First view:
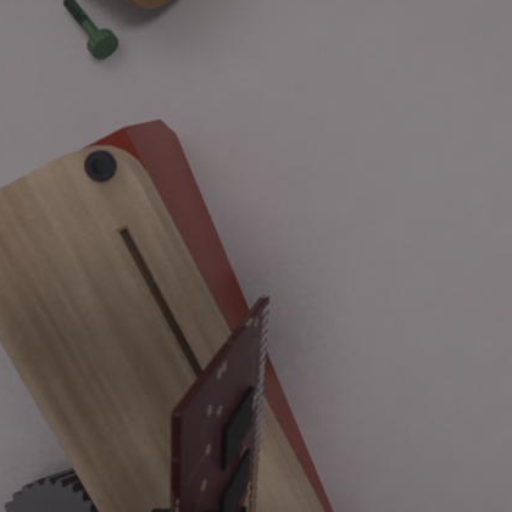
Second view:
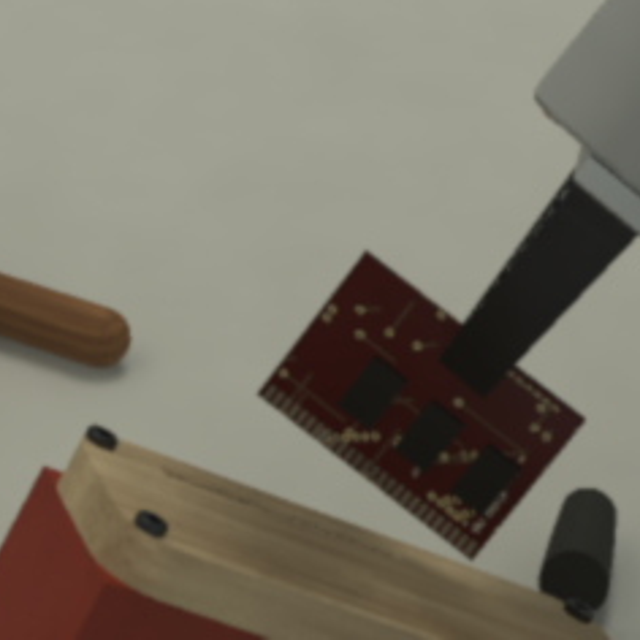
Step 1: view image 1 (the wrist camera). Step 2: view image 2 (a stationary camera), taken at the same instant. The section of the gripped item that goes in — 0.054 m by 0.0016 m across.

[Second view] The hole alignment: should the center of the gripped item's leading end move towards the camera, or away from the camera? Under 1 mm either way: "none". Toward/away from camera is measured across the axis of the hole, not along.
towards

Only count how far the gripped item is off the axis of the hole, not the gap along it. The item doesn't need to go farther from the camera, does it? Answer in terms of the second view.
No, it doesn't.

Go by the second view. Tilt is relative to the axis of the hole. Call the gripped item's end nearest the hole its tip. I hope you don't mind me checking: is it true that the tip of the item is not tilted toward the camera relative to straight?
Yes

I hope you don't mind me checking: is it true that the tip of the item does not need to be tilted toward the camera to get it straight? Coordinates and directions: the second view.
No

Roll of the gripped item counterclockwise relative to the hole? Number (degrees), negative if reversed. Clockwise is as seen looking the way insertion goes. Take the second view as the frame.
-31

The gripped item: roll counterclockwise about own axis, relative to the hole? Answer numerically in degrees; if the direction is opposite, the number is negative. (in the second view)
-31

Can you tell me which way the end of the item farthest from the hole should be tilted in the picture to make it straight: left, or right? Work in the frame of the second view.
Left
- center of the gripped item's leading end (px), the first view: (258, 413)
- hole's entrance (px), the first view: (180, 340)
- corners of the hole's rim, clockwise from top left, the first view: (118, 234), (126, 230), (240, 441), (232, 445)
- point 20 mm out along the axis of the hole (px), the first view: (164, 379)
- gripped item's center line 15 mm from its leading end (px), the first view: (232, 459)
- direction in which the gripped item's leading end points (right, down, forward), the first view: [0.34, -0.30, 0.89]
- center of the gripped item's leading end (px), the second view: (364, 476)
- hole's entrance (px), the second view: (282, 513)
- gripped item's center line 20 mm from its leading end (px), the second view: (418, 406)
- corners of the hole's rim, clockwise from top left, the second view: (165, 469), (393, 551), (396, 556), (168, 474)
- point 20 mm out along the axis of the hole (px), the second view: (330, 425)
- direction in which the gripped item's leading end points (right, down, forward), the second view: [-0.53, 0.77, 0.36]
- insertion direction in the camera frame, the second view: [-0.46, 0.88, 0.08]
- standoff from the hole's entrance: 9 mm
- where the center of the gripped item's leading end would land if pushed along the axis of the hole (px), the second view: (342, 516)
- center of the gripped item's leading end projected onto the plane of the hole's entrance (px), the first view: (260, 393)
